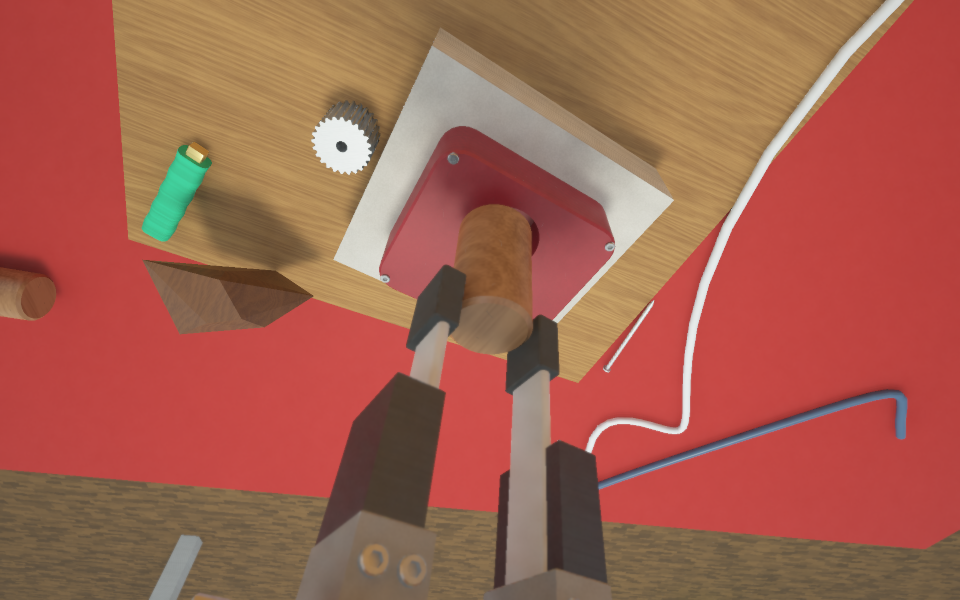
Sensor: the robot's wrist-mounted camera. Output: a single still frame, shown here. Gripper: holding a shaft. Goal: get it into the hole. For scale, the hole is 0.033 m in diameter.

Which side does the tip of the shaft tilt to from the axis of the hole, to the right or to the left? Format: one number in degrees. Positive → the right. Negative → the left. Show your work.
Tip at (495, 232)
50 mm back along its center line: (489, 318)
If it were straight, that would be at (494, 308)
The difference has a component of 5.3 px to the left
At about 2.82 px/mm, that's 5.3 / 2.82 = 1.9 mm
Its back end leans asin(1.9 / 50) = 2° that way, so its tip points to the right
=> 2
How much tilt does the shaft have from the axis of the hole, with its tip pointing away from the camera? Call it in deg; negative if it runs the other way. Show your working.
Tip at (495, 232)
50 mm back along its center line: (489, 318)
If it were straight, that would be at (494, 308)
The difference has a component of 10.9 px further from the camera
At about 2.11 px/mm, that's 10.9 / 2.11 = 5.2 mm
Its back end leans asin(5.2 / 50) = 6° that way, so its tip points nearer to the camera
=> -6
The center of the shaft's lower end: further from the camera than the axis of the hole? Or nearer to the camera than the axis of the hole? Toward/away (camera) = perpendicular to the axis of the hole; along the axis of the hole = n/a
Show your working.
Tip at (495, 232), hole at (503, 239)
Gap along the axis ≈ 8.7 mm
Pushed straight in, it lands at (495, 221)
Its miss has a component of 17.3 px nearer to the camera
Scale that way ≈ 1.92 px/mm
Offset = 17.3 / 1.92 = 9.0 mm
=> Nearer
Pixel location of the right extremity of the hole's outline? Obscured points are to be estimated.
(539, 238)
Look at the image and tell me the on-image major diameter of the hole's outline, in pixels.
72 px
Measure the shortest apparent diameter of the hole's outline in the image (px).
61 px
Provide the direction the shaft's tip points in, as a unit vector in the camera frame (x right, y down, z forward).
[0.05, -0.73, 0.68]
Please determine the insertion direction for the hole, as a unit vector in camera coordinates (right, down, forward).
[0.02, -0.65, 0.76]
